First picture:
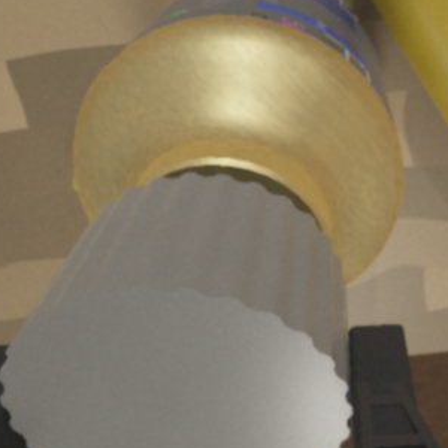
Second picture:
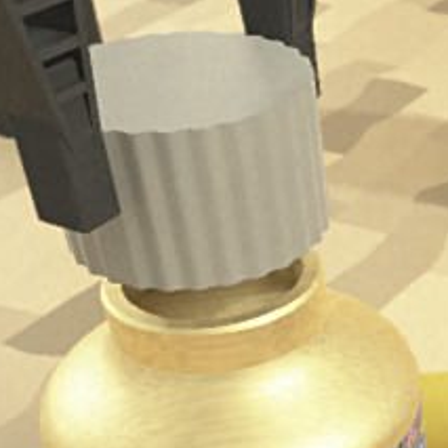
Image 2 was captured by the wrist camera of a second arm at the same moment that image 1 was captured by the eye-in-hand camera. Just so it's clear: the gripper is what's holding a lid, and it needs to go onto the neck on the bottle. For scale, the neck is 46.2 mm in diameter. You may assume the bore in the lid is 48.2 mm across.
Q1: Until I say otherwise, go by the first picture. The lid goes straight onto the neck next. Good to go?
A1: Yes. It's lined up and straight, so guide it straight on.
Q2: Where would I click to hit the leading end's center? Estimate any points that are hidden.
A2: [215, 290]
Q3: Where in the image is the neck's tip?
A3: [226, 256]
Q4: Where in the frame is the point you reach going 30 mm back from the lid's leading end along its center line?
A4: [184, 412]
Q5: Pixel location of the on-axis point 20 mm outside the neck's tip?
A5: [210, 319]
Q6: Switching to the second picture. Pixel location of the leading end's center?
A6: [202, 225]
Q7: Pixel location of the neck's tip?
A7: [213, 272]
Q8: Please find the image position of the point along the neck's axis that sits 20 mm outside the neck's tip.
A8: [196, 186]
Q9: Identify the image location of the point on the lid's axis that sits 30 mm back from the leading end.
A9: [174, 83]
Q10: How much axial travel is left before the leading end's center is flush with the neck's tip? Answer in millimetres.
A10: 11.4 mm
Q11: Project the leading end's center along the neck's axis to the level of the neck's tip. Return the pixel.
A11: [211, 273]
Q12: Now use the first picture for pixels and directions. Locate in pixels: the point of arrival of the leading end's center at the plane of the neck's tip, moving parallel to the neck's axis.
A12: [223, 256]
